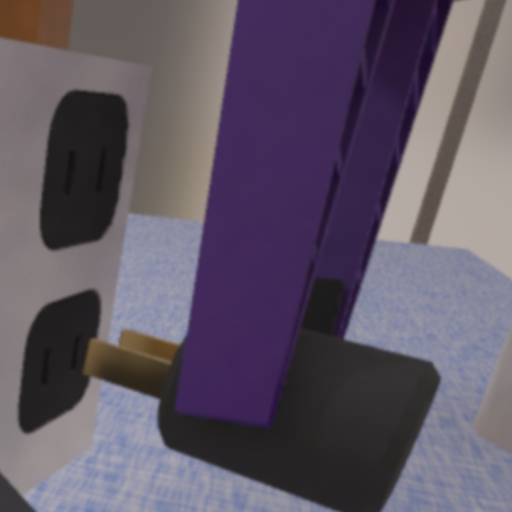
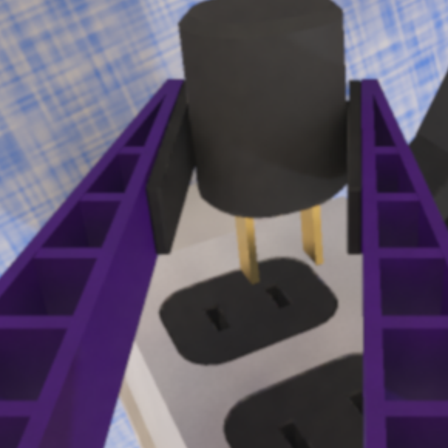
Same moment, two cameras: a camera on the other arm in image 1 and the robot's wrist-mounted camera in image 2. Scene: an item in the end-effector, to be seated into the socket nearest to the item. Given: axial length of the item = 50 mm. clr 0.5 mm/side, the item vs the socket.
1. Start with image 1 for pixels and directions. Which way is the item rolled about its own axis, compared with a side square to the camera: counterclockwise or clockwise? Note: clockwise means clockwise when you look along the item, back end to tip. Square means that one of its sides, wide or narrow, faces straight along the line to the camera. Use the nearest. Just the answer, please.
counterclockwise
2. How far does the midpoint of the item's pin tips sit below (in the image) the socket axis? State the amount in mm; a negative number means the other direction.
-4
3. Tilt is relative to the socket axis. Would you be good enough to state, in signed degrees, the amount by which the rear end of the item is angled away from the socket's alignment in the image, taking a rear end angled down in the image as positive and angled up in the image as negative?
+4°
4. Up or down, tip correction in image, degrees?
Down 4°
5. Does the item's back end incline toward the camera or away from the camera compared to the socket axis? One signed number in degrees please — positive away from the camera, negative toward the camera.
-2
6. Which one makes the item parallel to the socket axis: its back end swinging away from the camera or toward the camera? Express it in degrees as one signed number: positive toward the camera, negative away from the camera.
-2
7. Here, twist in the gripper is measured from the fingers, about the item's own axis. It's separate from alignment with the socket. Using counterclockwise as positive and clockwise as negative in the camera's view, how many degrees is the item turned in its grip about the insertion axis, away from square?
+26°
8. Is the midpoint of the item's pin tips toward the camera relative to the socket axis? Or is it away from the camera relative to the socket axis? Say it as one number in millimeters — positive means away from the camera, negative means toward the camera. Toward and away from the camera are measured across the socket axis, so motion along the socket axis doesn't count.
-7
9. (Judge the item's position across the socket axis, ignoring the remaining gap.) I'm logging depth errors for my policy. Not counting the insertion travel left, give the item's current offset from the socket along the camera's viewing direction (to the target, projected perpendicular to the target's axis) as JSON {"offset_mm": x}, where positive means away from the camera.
{"offset_mm": -7}
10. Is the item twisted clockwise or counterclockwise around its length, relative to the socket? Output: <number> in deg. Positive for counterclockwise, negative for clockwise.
-2
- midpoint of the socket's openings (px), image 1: (62, 360)
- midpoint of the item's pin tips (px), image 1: (103, 349)
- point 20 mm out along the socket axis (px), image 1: (159, 385)
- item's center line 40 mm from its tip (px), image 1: (337, 423)
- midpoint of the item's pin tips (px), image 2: (282, 267)
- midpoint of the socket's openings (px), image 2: (248, 306)
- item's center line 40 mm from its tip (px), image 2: (265, 62)
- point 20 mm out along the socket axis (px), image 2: (236, 219)
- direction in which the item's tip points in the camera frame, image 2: [0.04, 0.93, 0.38]
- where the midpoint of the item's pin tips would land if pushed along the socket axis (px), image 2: (287, 312)
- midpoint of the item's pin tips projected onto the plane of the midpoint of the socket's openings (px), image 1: (52, 337)
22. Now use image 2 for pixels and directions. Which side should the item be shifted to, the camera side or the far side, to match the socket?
The far side, 4 mm.
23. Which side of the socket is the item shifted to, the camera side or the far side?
The camera side, 4 mm.
